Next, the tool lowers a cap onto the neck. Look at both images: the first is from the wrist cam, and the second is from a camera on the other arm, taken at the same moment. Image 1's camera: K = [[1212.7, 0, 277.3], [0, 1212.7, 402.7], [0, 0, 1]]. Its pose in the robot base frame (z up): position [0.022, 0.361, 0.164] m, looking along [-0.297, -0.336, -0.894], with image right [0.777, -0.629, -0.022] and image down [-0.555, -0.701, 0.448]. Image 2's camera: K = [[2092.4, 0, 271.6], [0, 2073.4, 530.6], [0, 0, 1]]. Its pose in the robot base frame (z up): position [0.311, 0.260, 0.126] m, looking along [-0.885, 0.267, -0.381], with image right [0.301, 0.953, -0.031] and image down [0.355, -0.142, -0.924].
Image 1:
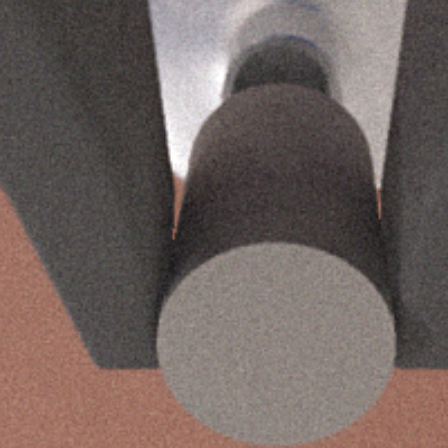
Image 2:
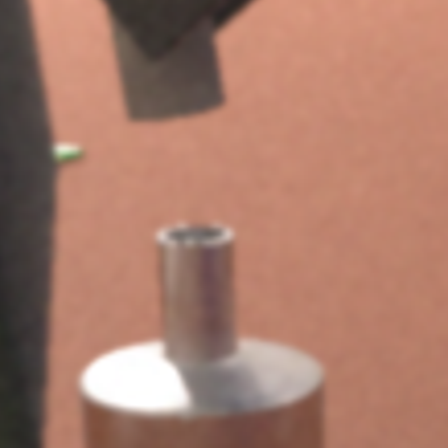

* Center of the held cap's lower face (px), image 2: (177, 112)
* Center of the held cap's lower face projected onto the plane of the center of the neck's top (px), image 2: (182, 233)
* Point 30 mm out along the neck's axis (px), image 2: (185, 39)
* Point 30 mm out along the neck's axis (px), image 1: (273, 187)
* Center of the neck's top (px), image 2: (194, 234)
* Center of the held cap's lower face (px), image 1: (280, 171)
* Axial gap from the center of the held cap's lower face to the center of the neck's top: 19 mm
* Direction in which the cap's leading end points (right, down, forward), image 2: [0.16, 0.93, 0.34]
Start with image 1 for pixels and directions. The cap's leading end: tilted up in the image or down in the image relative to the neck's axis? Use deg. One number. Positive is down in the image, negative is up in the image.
-8
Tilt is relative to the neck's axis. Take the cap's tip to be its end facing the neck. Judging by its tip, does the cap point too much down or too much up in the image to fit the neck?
up
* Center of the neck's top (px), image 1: (281, 97)
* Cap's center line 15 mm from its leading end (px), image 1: (278, 256)
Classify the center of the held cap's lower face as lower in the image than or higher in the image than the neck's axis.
Lower
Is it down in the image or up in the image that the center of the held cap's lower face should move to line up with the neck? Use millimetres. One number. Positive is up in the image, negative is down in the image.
2
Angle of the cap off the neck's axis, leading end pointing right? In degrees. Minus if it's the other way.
-1
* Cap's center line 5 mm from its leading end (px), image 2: (171, 79)
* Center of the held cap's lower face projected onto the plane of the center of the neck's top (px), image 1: (284, 117)
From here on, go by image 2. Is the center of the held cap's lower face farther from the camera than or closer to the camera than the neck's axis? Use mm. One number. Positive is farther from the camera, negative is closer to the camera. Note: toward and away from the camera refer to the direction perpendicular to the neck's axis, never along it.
0
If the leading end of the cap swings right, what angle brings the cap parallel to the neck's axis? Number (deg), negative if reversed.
-7
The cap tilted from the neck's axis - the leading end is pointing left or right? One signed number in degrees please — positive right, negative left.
7
